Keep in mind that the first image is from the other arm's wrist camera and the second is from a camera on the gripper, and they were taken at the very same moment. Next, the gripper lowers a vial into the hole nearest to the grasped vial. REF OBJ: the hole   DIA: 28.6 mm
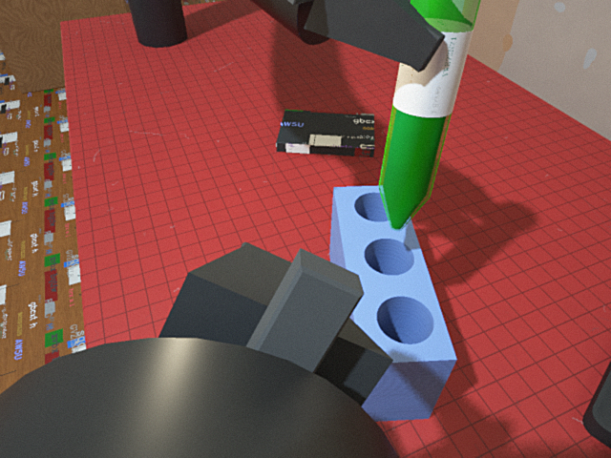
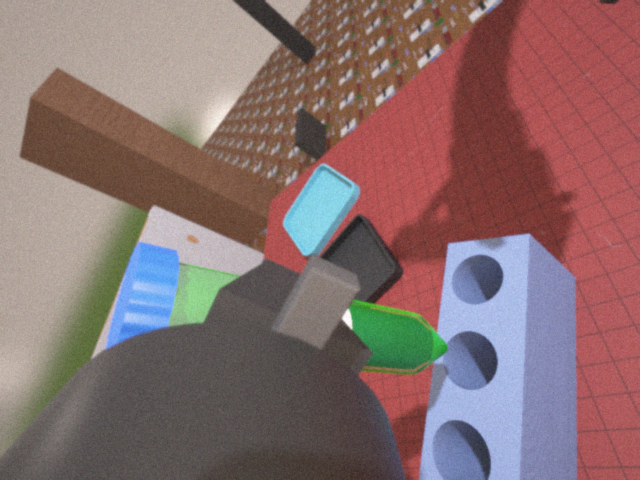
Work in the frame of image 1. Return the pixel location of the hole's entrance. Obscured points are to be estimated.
[389, 256]
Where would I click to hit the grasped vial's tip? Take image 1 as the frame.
[396, 227]
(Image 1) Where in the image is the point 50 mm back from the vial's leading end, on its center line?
[415, 141]
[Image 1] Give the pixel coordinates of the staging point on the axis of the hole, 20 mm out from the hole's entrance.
[394, 231]
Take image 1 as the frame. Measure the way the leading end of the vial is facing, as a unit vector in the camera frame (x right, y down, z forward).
[-0.05, 0.81, 0.59]
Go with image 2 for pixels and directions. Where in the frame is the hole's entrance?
[468, 359]
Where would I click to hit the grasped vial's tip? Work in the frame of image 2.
[441, 347]
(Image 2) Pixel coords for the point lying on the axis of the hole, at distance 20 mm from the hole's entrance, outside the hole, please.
[446, 350]
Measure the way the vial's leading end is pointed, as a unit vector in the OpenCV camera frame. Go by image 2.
[0.82, 0.25, 0.52]
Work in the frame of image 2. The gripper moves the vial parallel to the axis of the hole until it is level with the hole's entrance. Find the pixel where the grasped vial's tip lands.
[467, 357]
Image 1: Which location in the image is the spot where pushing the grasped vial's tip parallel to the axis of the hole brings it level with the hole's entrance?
[390, 257]
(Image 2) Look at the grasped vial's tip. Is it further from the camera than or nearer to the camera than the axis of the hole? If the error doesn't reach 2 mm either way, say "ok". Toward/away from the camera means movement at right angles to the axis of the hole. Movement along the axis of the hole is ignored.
ok
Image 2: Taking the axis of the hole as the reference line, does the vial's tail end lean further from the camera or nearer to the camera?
Further
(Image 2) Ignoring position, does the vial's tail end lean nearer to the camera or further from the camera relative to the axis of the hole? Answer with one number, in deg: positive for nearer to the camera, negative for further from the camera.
-2
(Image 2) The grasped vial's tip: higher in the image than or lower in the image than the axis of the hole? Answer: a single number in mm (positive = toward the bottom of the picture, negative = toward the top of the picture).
-0.7
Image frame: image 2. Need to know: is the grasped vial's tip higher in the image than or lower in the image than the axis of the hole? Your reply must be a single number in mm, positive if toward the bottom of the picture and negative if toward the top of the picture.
-0.7
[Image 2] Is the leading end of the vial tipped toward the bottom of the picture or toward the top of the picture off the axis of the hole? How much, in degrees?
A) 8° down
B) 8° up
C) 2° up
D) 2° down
B
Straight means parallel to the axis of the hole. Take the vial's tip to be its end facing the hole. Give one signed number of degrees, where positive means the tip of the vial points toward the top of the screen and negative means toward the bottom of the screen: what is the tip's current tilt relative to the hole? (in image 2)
8
